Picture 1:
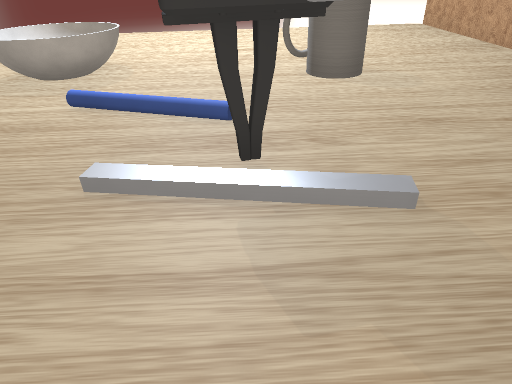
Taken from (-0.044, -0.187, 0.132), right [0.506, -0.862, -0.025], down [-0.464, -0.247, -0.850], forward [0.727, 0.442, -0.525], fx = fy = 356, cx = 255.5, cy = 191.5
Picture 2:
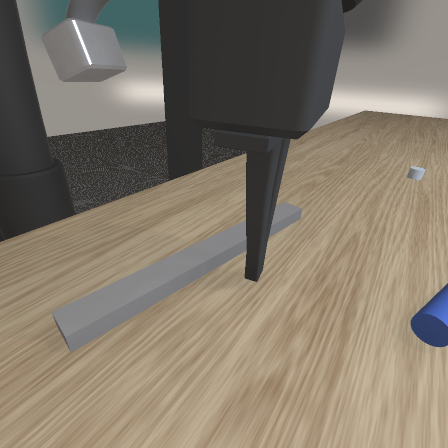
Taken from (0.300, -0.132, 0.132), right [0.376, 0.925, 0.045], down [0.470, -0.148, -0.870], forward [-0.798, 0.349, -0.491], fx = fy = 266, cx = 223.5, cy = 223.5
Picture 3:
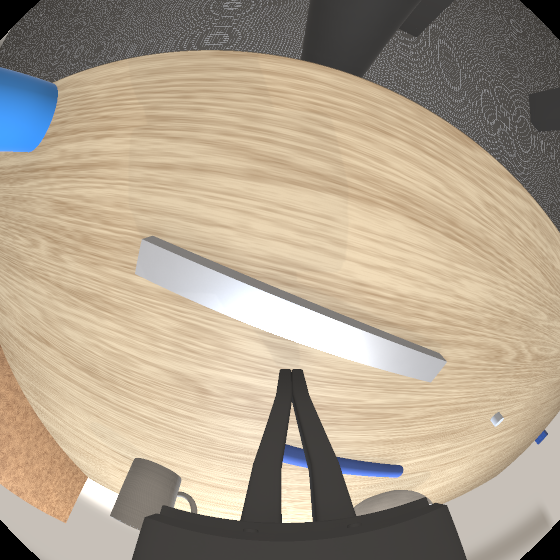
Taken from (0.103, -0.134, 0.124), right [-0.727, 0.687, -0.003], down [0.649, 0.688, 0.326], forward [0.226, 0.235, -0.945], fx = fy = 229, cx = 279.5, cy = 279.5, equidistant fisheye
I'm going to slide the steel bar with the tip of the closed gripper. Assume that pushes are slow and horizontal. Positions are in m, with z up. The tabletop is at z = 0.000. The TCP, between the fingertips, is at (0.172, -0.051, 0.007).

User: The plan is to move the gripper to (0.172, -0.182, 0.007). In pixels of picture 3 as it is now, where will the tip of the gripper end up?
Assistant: (139, 233)

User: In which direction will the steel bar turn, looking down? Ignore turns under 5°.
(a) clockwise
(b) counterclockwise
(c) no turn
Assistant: a

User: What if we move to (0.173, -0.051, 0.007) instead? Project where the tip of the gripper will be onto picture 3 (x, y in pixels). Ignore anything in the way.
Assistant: (290, 374)

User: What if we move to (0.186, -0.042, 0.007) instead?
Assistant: (285, 390)
